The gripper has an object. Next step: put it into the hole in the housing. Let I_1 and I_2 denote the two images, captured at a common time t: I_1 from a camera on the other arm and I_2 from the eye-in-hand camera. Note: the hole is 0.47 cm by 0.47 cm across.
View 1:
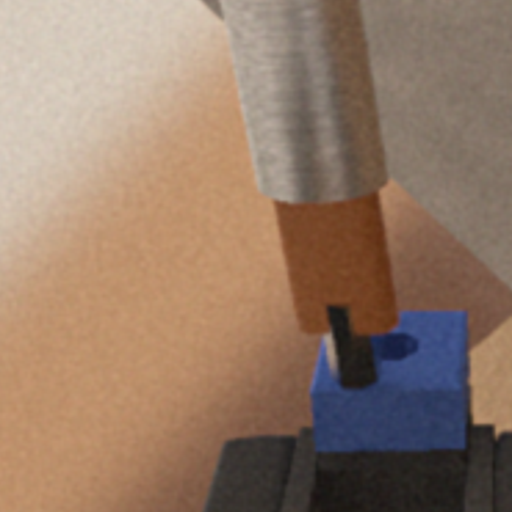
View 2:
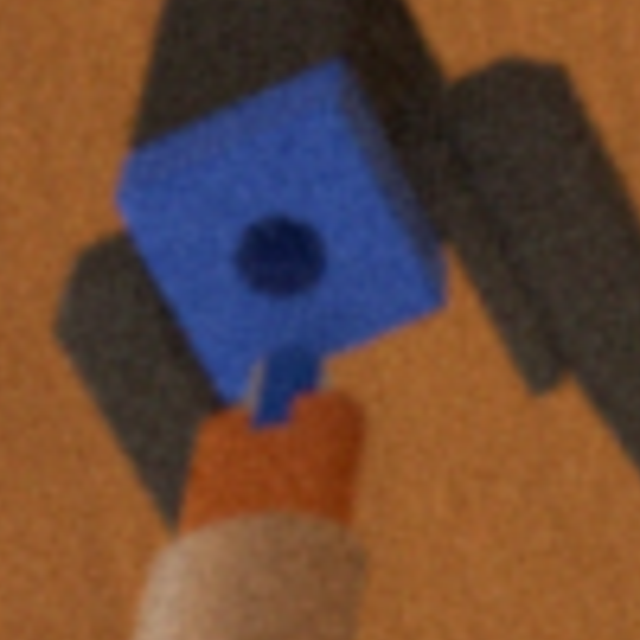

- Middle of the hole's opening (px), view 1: (391,346)
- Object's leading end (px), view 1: (357,376)
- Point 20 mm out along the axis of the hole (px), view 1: (377,143)
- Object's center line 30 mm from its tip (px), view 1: (301,59)
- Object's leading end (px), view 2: (293,377)
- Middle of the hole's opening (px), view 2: (281,257)
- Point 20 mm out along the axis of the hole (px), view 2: (259,427)
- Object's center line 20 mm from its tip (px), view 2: (254,585)
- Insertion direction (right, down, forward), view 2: [0.02, -0.39, 0.92]
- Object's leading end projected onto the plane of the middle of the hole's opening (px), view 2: (293,370)
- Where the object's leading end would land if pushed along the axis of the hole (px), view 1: (358,384)

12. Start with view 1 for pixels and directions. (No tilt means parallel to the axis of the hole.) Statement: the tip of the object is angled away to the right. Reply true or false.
true

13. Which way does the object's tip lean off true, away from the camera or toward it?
Away

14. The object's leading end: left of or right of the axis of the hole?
Left

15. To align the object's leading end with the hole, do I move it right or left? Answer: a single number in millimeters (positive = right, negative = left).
3

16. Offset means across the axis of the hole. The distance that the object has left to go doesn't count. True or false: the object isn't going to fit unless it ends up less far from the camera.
False

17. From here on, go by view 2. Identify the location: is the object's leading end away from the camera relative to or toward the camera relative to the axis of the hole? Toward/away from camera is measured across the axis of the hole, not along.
Away

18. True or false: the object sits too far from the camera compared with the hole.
True
